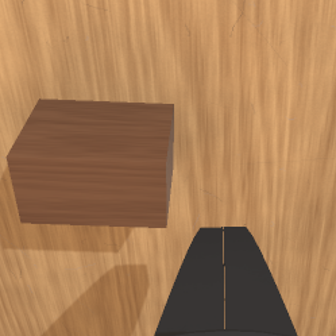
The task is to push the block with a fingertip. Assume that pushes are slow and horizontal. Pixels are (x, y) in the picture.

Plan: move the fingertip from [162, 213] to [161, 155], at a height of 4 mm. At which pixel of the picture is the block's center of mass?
[100, 161]

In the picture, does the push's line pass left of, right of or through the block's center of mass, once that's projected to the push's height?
Right of it

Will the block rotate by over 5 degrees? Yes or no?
Yes
